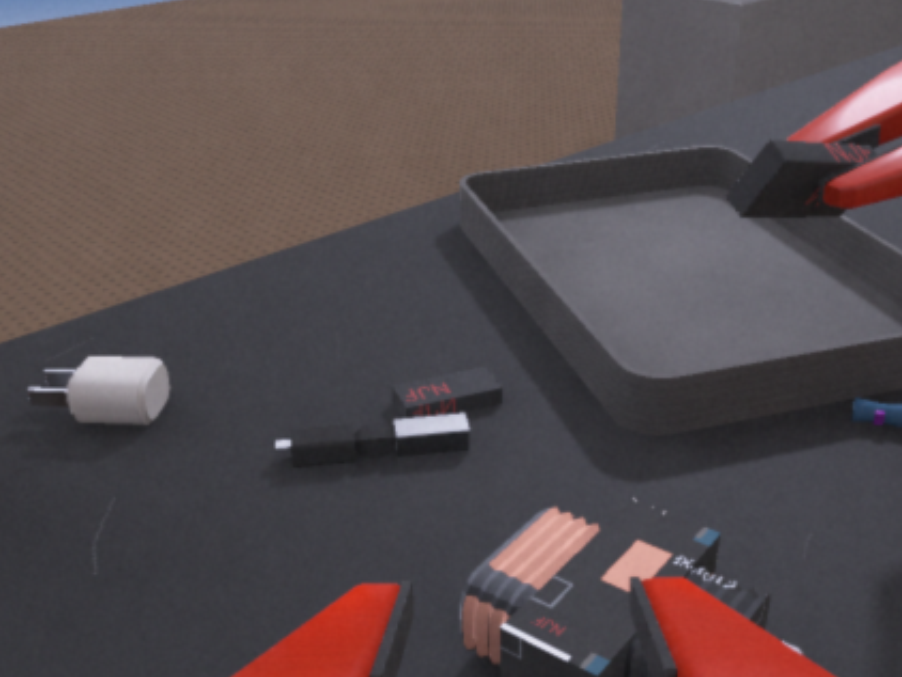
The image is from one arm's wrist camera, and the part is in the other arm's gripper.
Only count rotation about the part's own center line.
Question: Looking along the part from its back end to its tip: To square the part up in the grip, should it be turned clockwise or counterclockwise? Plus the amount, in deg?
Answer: Clockwise, 29°
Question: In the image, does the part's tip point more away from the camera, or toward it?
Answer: Toward
